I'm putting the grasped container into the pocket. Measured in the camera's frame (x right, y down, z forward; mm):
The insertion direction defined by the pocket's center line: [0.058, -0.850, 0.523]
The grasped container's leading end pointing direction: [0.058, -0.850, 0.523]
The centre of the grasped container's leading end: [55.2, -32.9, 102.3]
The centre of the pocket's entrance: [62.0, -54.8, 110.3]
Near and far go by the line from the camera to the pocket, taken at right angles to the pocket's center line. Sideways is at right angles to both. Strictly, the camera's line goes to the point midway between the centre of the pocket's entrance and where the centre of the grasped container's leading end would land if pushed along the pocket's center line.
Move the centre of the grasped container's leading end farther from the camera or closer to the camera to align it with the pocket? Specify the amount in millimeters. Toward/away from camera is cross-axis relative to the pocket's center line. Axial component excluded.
closer, 0.3 mm

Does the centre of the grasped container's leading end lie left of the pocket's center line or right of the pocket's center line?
left

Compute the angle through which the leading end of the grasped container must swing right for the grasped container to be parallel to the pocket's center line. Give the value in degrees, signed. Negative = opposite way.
0
